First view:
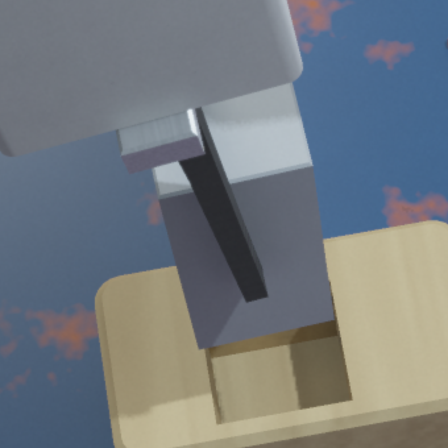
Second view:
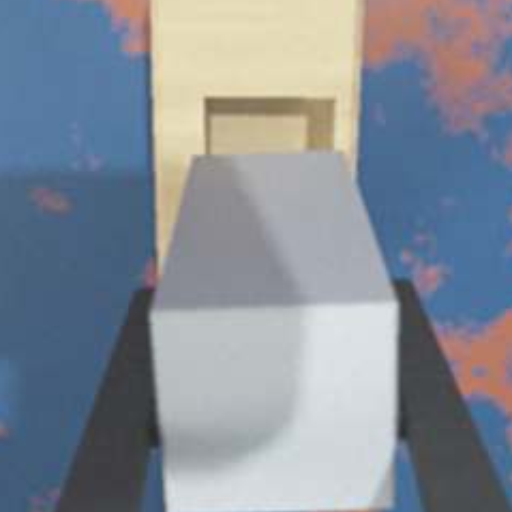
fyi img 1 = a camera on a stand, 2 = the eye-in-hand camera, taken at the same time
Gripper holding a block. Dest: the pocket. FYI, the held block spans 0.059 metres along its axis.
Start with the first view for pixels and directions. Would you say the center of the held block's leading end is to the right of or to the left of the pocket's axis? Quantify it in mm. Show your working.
Tip at (253, 276), pocket at (274, 351)
Gap along the axis ≈ 33.9 mm
Pushed straight in, it lands at (268, 352)
Its miss has a component of 5.4 px to the left
Scale that way ≈ 4.83 px/mm
Offset = 5.4 / 4.83 = 1.1 mm
Final answer: 1.1 mm left
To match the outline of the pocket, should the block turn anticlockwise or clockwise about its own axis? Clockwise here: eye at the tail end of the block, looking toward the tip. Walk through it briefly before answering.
Across its tip, its midline runs from (188, 290) to (317, 262)
Matched to the pocket, that would run from (188, 287) to (318, 264)
So it's rolled about 3° anticlockwise
Final answer: Clockwise
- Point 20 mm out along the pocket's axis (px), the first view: (265, 307)
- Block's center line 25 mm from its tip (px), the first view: (240, 213)
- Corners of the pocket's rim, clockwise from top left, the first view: (197, 303), (330, 280), (352, 400), (216, 424)
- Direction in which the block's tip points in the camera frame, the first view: [0.05, 0.43, 0.90]
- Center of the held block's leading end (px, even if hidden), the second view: (270, 221)
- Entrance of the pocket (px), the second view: (269, 159)
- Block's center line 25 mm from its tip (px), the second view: (273, 283)
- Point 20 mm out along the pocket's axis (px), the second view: (270, 190)
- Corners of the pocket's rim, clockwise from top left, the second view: (203, 95), (336, 97), (331, 220), (204, 219)
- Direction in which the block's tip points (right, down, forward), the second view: [-0.01, -0.29, 0.96]
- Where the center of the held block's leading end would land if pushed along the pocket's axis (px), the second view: (268, 164)
